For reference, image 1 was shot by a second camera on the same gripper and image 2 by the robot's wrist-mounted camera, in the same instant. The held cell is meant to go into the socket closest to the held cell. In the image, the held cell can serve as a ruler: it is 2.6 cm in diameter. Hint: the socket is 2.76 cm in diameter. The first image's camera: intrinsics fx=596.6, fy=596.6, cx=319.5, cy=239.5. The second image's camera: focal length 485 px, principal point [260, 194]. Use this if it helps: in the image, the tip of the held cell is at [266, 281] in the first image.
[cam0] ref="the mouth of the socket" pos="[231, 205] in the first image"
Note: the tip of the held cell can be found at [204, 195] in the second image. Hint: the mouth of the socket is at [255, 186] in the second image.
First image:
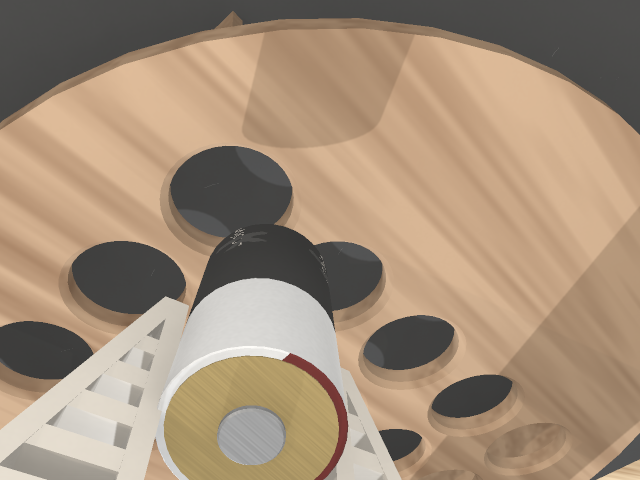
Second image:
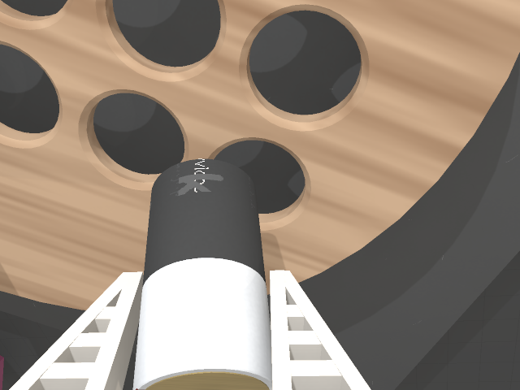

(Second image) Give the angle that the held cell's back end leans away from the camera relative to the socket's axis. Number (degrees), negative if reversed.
10
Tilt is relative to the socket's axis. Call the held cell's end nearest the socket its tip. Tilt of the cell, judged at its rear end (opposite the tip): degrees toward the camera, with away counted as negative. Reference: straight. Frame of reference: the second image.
-10°
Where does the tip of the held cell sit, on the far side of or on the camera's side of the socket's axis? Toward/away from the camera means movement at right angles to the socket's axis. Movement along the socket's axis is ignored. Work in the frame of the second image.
camera's side
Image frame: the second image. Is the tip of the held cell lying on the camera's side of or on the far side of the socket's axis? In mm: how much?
2 mm to the camera's side
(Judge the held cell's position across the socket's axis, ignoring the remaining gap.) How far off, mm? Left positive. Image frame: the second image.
12 mm
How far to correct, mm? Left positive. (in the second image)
-12 mm
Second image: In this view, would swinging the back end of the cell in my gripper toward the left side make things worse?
No
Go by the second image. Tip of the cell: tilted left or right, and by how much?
Left by 15°
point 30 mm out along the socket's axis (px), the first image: [229, 298]
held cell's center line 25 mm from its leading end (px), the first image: [260, 339]
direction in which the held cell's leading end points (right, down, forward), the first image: [-0.04, -0.34, 0.94]
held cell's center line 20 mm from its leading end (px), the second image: [204, 262]
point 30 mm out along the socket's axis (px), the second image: [238, 258]
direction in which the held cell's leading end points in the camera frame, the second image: [-0.08, -0.73, 0.67]
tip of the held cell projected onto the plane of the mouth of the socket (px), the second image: [215, 167]
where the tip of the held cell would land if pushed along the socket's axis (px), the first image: [264, 240]
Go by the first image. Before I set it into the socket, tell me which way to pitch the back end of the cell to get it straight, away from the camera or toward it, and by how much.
Away from the camera by 17°
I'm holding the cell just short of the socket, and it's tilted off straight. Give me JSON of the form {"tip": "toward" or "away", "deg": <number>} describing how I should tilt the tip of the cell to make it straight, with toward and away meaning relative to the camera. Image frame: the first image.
{"tip": "toward", "deg": 17}
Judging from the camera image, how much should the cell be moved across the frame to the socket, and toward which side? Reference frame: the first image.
7 mm toward the left
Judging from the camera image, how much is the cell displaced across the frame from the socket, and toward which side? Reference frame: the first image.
7 mm toward the right
